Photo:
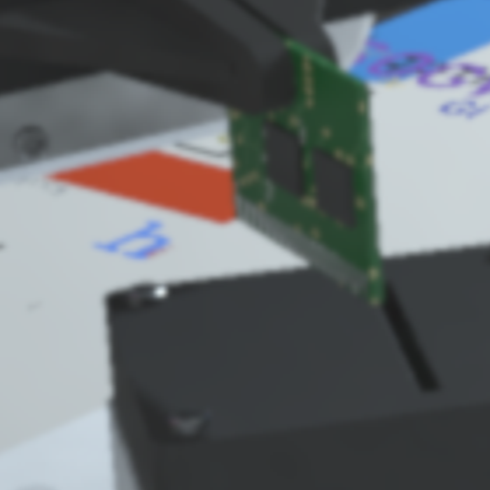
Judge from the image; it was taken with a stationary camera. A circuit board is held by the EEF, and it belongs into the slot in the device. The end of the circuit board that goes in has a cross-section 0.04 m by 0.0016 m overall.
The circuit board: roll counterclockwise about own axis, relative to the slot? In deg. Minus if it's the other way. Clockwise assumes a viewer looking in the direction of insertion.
19

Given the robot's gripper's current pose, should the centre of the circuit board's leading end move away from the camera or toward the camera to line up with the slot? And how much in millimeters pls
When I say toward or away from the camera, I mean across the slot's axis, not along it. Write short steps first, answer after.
Leading end at x=307, y=259, slot at x=404, y=335
Gap along the axis ≈ 14.0 mm
Pushed straight in, it lands at x=314, y=355
Its miss has a component of 13.8 px toward the camera
Scale that way ≈ 2.77 px/mm
Offset = 13.8 / 2.77 = 5.0 mm
Final answer: 5.0 mm away

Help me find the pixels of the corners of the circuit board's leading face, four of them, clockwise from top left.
x=235, y=219, x=245, y=217, x=383, y=302, x=372, y=304

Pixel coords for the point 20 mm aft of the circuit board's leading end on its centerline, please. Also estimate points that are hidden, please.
x=297, y=120

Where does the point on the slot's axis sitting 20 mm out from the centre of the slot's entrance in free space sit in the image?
x=395, y=199

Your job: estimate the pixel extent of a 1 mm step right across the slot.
7.4

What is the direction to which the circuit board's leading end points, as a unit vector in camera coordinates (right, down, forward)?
[0.01, 0.94, 0.33]

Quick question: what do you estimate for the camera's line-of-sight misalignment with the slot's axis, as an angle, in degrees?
68

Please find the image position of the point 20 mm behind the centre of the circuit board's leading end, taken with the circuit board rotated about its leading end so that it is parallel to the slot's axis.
x=297, y=120
